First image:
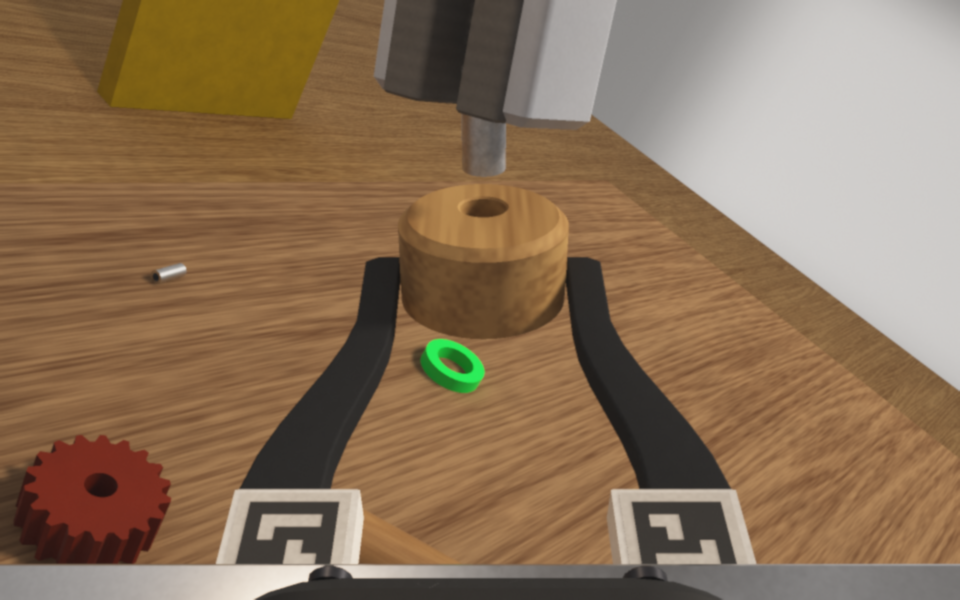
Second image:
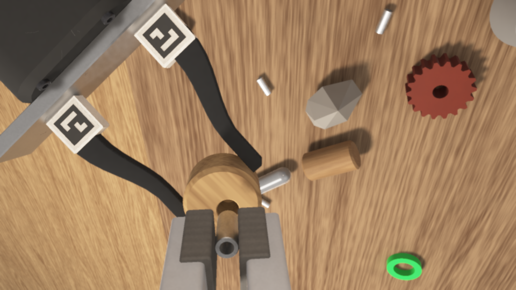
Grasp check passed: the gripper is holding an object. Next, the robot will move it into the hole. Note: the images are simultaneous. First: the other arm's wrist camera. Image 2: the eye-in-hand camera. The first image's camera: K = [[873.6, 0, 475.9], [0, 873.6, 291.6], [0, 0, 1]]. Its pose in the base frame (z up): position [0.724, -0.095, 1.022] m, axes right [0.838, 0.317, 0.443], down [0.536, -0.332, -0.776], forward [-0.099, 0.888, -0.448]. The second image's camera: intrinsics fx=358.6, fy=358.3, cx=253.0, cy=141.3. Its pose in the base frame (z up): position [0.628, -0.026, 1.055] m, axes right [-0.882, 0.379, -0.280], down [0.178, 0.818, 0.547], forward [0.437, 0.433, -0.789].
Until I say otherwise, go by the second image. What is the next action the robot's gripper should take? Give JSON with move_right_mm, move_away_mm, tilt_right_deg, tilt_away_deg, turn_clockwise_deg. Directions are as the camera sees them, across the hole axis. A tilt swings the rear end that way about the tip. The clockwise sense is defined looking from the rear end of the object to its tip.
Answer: {"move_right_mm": -0.1, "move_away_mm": -0.2, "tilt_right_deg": 1, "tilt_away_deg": 0, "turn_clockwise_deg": 0}
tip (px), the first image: x=483, y=168
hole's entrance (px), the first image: x=483, y=206
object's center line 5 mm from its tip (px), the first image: x=483, y=141
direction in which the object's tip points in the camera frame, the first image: [0.00, 0.86, 0.51]
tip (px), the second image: x=228, y=219
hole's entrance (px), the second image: x=228, y=210
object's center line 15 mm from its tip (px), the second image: x=227, y=242
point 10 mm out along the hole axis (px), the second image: x=227, y=223
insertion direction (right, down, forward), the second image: [-0.06, -0.29, 0.96]
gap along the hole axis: 0.0074 m
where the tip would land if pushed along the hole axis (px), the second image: x=228, y=210
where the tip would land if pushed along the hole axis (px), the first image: x=483, y=206
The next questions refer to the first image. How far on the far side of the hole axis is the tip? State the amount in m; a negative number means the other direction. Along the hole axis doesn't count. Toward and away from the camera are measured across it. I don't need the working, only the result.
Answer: 0.0002
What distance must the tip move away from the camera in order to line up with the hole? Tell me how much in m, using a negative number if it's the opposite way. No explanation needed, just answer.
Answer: -0.0002
